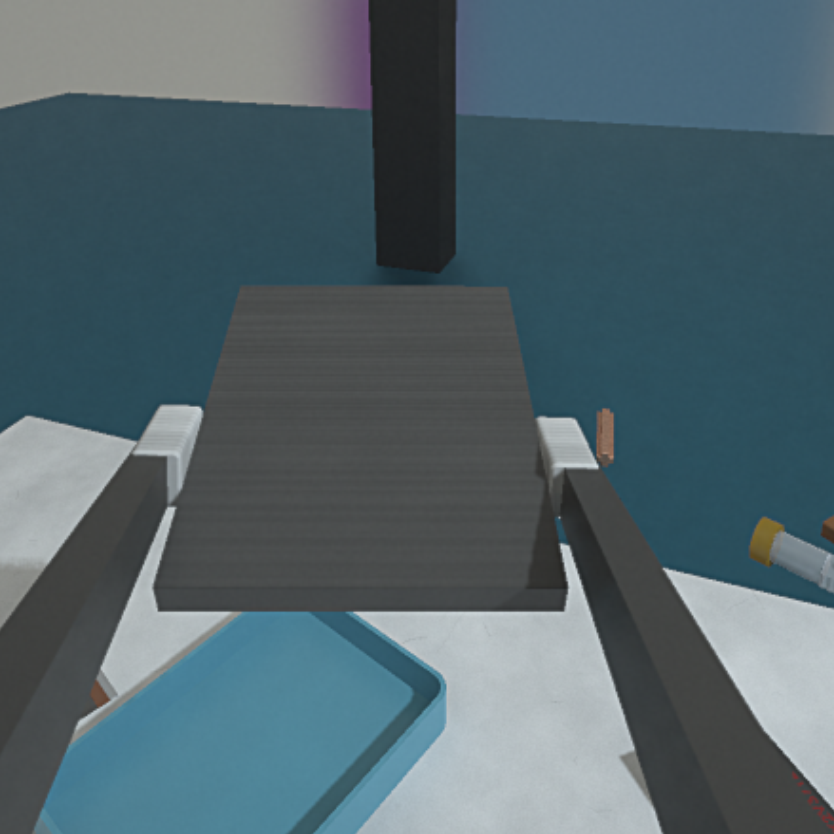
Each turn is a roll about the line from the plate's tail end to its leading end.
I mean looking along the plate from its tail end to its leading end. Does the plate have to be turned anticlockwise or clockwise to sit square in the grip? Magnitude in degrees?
2.6° clockwise
